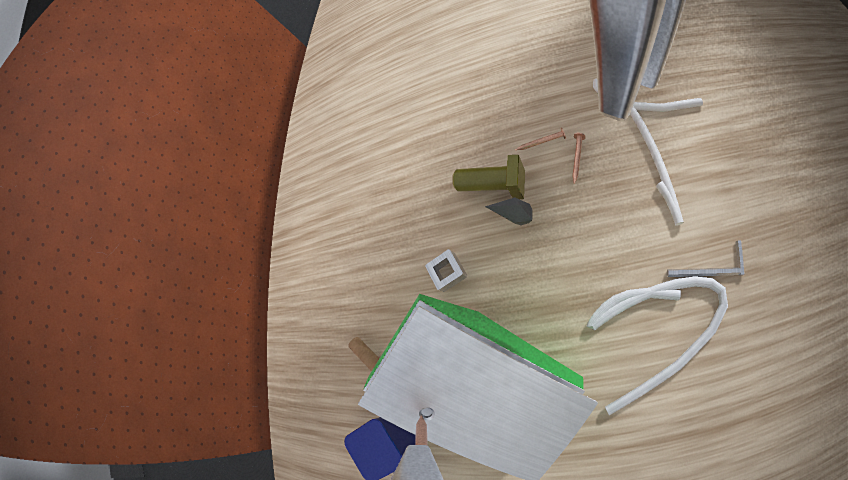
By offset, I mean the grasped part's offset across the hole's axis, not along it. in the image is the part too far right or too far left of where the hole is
too far left

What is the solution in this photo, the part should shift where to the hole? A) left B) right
B

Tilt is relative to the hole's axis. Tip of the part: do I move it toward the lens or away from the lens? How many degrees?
Away from the lens, 8°

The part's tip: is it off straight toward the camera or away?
Toward, by 8°.
